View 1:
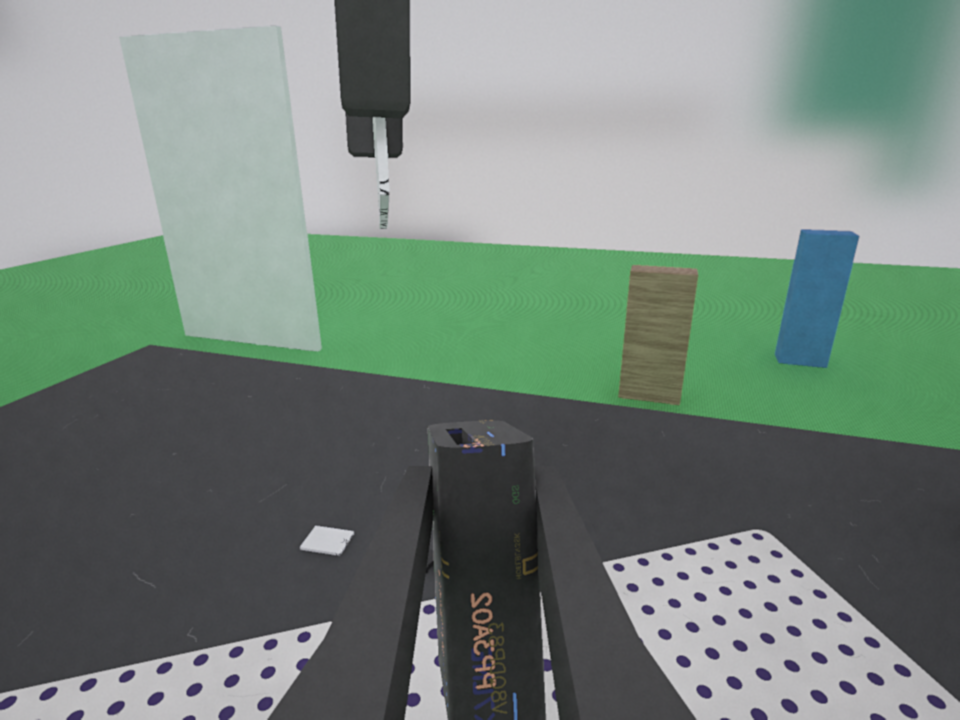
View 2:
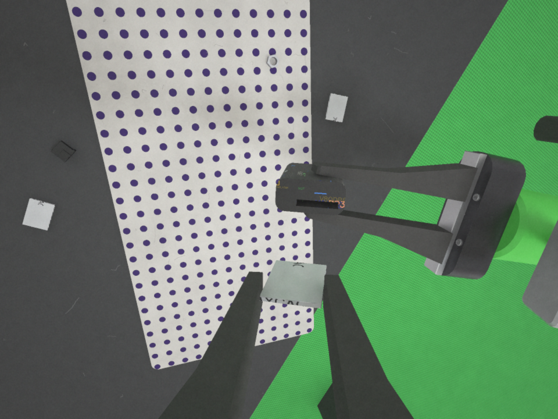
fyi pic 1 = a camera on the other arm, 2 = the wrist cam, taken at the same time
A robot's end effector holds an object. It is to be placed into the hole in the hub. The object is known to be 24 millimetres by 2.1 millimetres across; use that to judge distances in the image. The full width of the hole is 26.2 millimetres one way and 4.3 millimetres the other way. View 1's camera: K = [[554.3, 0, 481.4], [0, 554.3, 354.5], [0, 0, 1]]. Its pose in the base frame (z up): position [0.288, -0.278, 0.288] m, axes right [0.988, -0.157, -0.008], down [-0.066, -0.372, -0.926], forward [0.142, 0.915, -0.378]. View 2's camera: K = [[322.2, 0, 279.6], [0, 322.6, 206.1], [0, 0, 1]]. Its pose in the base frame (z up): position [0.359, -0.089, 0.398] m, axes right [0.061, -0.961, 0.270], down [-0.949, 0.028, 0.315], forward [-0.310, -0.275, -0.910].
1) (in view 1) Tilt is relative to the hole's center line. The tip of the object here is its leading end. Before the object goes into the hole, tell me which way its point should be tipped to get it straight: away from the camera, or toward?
Away
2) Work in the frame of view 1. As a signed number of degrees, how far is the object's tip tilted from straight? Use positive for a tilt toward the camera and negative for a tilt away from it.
+5°
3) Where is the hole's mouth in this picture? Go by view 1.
x=459, y=435
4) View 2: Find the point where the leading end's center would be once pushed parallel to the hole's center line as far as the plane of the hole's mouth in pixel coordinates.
x=305, y=226
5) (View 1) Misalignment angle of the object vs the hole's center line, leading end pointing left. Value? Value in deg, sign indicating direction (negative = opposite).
-1
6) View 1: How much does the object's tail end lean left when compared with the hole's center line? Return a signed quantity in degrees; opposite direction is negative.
+1
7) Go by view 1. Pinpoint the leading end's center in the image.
x=384, y=213
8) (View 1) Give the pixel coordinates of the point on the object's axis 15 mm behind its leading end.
x=380, y=153
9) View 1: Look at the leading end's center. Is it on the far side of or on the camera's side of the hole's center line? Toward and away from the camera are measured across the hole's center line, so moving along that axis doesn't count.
Far side
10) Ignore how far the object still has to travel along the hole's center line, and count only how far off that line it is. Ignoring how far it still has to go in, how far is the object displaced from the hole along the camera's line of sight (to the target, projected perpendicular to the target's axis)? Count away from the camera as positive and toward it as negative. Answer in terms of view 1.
+5.6 mm
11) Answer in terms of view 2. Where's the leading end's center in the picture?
x=300, y=264
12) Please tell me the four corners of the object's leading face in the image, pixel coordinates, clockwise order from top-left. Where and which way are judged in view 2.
x=276, y=259, x=326, y=264, x=326, y=269, x=276, y=263
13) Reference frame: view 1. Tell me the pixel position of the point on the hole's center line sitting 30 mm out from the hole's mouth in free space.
x=453, y=307
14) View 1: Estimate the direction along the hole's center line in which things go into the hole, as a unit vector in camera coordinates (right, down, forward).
[0.05, 1.00, 0.00]
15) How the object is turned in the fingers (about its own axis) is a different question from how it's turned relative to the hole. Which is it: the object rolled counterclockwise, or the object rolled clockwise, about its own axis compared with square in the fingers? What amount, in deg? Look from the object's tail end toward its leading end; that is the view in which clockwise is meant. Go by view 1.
0°
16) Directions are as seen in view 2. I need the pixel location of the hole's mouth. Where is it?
x=317, y=204
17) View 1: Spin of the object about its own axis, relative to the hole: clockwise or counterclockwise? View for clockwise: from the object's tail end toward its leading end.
Counterclockwise
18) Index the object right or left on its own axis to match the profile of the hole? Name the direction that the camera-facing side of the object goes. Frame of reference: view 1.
Left
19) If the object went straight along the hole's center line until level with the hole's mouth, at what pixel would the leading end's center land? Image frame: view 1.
x=394, y=436
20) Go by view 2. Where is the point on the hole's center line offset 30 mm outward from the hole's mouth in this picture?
x=317, y=219
